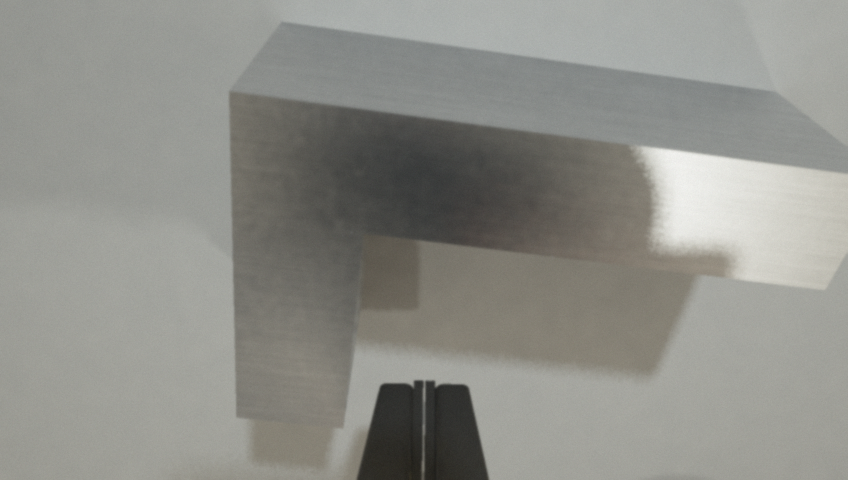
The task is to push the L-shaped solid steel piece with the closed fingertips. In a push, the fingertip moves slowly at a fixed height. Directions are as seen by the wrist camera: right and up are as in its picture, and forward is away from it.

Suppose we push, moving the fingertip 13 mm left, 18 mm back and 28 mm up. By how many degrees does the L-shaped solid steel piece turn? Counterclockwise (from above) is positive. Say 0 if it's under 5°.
-23
